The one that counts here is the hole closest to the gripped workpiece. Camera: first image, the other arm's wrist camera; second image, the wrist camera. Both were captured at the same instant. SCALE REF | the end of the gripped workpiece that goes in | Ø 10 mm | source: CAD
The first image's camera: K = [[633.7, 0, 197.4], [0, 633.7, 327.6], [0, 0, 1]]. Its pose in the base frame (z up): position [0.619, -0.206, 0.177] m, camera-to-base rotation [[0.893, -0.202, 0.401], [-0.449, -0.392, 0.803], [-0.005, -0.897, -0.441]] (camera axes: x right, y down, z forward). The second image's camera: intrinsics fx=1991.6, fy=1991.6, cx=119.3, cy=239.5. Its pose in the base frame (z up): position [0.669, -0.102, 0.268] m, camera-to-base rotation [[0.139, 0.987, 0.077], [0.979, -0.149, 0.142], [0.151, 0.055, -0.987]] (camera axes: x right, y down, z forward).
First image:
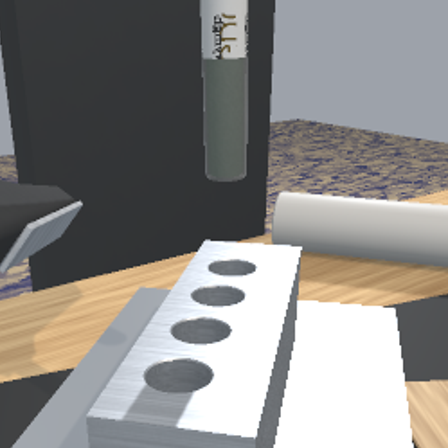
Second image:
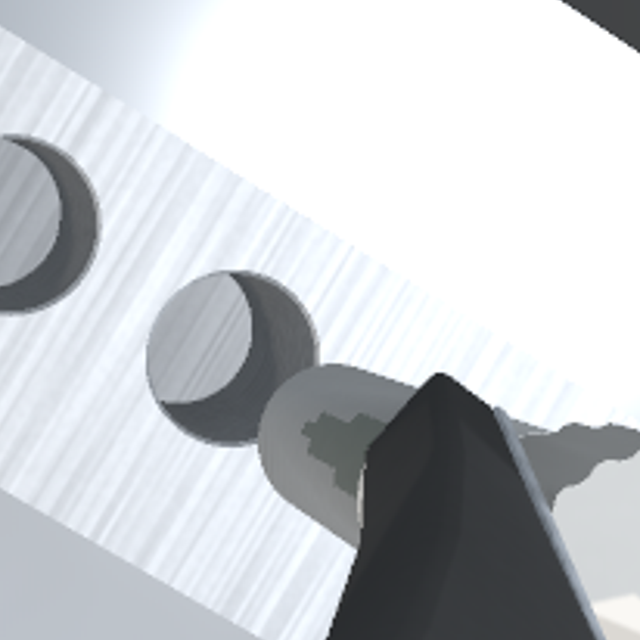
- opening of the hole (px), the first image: (218, 295)
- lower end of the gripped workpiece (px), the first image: (226, 176)
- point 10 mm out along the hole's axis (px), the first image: (218, 259)
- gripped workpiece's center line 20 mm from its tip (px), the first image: (225, 89)
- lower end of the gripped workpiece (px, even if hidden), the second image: (329, 438)
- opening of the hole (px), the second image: (233, 358)
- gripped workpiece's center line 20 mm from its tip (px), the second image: (415, 481)
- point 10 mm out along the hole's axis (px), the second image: (260, 373)
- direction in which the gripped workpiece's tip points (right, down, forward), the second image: [-0.13, -0.02, 0.99]
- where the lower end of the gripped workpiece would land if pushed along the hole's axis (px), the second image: (231, 379)
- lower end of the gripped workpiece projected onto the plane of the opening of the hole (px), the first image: (224, 294)
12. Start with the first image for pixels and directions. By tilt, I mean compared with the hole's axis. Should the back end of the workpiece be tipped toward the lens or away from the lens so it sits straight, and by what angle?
Away from the lens, 2°
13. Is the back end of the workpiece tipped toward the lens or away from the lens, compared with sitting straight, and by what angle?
Toward the lens, 2°
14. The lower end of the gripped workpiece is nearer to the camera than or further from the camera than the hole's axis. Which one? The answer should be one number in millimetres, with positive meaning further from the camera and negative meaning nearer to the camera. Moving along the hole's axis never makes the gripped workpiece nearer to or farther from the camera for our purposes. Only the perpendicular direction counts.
0
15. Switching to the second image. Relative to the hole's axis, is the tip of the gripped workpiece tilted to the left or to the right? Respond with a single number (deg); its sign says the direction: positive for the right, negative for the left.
1
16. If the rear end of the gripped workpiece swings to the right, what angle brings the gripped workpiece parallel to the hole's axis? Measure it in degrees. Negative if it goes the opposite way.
1
